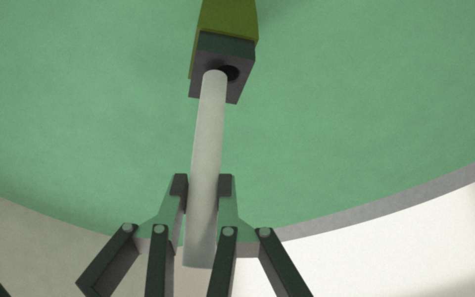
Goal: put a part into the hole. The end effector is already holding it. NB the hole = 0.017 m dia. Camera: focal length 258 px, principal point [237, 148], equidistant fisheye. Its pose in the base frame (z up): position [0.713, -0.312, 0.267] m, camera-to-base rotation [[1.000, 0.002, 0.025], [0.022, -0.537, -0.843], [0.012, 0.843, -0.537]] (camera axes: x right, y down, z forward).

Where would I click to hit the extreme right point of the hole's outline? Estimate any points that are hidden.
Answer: [239, 75]
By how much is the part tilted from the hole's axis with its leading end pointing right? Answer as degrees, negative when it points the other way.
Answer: 1
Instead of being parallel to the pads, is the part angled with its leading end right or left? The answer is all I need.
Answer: right
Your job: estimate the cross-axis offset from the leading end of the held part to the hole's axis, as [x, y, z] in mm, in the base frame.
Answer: [8.3, -2.2, 0.0]
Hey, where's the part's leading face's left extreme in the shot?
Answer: [203, 77]
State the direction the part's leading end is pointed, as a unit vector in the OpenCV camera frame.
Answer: [0.04, -0.89, 0.45]
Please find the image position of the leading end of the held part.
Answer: [215, 78]
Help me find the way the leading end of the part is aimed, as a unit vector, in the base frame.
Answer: [0.05, 0.10, -0.99]
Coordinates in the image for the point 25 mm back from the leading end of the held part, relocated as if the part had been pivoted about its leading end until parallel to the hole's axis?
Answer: [212, 106]
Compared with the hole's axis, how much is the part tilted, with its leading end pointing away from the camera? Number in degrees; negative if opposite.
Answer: -1
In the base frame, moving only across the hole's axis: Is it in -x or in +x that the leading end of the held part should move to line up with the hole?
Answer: +x
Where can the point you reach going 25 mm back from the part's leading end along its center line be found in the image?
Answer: [211, 107]
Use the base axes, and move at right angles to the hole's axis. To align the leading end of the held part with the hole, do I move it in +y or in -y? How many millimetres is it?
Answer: 2 mm -y
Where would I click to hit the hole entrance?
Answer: [227, 74]
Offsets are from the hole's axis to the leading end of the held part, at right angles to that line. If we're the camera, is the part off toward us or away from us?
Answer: toward us
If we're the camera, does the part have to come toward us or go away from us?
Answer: away from us
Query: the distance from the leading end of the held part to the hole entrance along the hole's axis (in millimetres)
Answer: 6
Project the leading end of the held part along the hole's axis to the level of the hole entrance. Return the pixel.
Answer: [215, 72]
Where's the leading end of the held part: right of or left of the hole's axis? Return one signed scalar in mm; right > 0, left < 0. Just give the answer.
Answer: -8
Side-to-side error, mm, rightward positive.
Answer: -8 mm
